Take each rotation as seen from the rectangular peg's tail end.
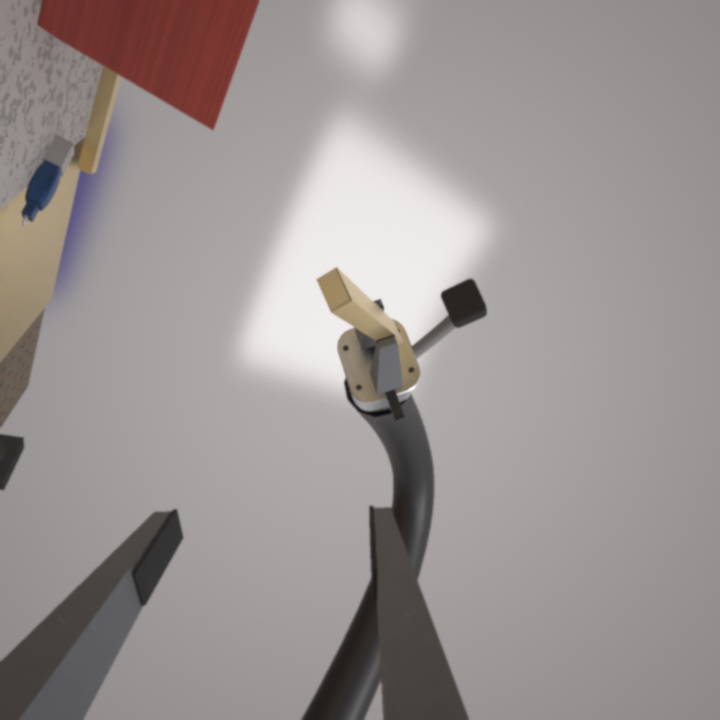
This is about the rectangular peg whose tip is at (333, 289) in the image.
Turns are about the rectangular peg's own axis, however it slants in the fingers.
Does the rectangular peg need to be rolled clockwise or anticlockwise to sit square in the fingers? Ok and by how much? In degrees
anticlockwise, 5°
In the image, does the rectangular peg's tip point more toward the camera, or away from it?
toward
